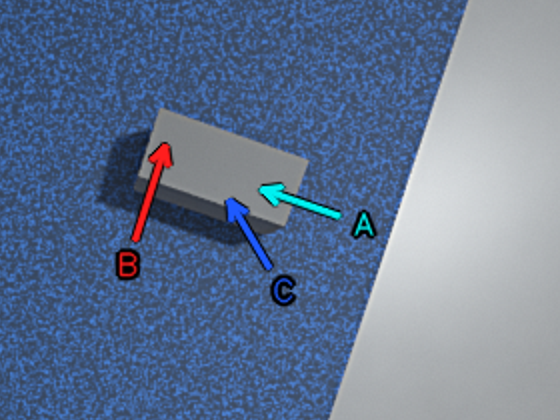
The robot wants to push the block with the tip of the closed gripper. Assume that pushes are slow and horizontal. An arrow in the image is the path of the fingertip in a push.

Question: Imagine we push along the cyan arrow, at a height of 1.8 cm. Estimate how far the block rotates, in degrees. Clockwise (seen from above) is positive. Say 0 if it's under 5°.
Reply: 0
